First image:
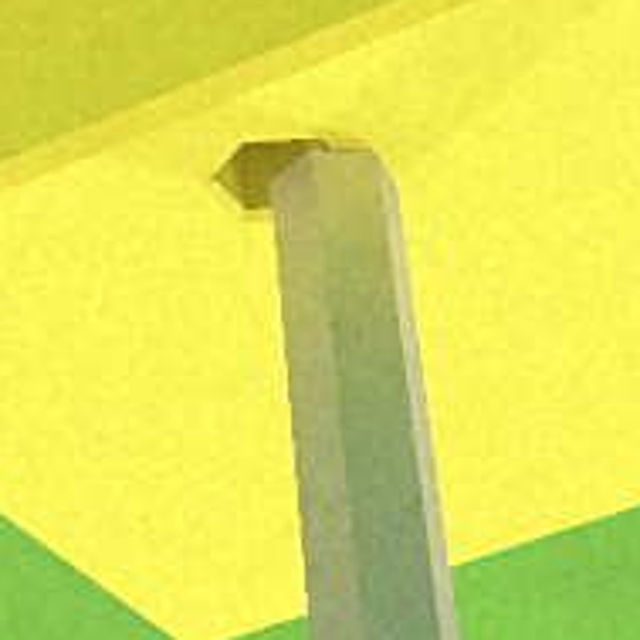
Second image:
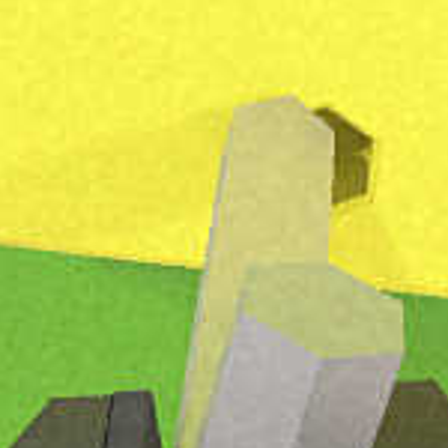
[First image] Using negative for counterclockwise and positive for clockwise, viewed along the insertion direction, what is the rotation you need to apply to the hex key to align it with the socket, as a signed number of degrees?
-9°
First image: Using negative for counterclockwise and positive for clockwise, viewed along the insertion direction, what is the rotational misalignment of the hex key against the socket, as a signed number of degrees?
+9°
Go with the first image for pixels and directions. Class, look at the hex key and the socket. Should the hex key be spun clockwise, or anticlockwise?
anticlockwise
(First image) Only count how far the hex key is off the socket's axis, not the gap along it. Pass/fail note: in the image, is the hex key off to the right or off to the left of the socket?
Off to the right
